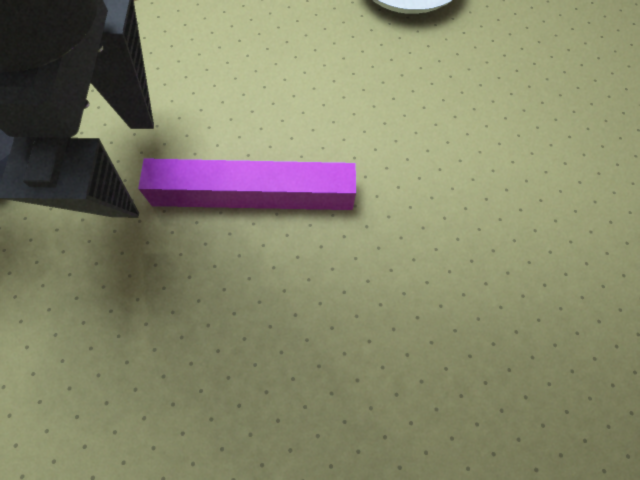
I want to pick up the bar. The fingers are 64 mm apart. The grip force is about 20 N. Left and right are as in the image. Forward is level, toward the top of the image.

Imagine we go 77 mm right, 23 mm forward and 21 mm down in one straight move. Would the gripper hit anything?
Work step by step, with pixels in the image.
Path of the gripper's tip: (134, 169) to (255, 157)
Height above the table: 29 mm to 8 mm
After 65 mm, a finger hits the bar at (239, 190).
Answer: Yes
